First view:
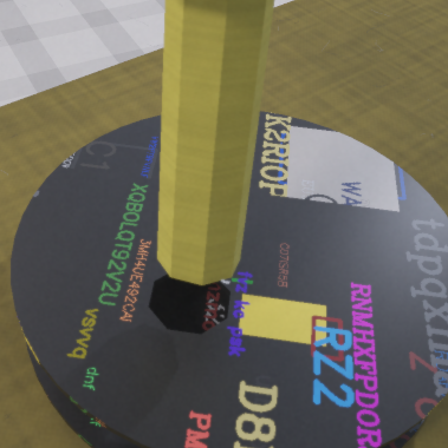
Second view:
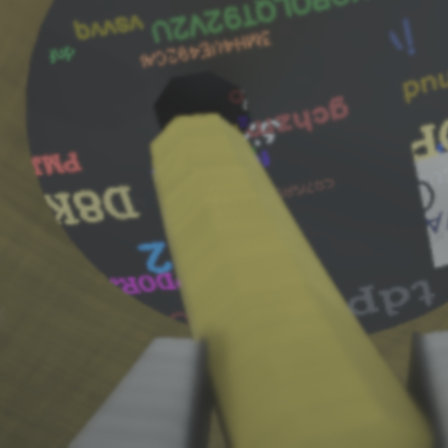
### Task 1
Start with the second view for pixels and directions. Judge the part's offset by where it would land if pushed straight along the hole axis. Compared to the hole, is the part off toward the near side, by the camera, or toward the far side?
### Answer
Toward the far side, 1.2 mm.

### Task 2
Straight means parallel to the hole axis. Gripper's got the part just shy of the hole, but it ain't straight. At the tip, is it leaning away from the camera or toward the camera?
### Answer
Away

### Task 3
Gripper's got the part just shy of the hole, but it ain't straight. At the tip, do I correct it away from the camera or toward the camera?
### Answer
Toward

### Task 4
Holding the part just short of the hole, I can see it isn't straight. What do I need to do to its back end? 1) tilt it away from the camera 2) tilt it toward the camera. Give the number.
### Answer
1

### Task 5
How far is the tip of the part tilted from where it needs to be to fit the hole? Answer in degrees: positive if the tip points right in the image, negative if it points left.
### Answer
-12°

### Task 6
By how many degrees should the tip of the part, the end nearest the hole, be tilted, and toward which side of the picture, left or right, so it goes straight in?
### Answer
12° to the right

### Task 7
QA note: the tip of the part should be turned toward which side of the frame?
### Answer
Right
